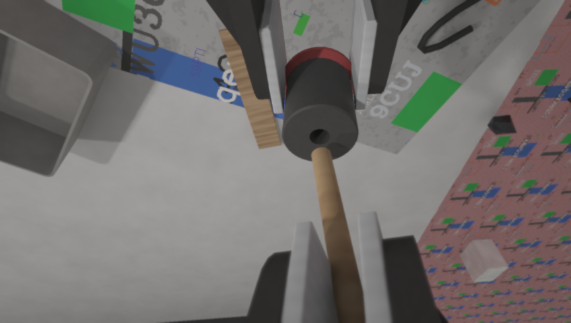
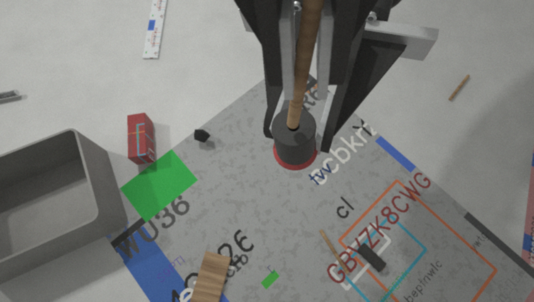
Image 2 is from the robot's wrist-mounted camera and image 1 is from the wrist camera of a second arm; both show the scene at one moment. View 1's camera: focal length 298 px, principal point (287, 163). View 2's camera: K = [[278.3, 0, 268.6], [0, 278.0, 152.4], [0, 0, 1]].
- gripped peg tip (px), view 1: (321, 154)
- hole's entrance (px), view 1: (319, 136)
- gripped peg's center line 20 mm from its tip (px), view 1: (336, 234)
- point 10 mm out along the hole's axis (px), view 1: (320, 170)
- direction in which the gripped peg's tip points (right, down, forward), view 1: [-0.05, -0.69, 0.73]
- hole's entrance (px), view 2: (293, 126)
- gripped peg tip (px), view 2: (292, 123)
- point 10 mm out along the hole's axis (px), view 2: (292, 112)
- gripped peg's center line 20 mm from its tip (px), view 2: (298, 90)
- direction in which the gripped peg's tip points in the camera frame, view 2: [-0.01, 0.40, 0.92]
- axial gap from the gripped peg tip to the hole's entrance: 4.3 mm
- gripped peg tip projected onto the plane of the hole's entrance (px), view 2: (293, 129)
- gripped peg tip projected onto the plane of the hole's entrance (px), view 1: (320, 141)

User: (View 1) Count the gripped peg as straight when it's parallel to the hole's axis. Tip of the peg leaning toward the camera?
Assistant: No

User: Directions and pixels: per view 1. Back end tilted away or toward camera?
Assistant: toward

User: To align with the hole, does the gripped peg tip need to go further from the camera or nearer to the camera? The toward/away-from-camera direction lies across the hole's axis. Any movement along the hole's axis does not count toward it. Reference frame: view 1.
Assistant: nearer

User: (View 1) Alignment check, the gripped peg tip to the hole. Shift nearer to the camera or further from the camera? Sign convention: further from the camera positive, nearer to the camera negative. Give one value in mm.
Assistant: -1.3

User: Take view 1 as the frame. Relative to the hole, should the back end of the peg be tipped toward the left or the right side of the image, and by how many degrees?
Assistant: Toward the left side, 6 degrees

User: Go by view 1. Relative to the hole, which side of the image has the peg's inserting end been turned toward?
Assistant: Left
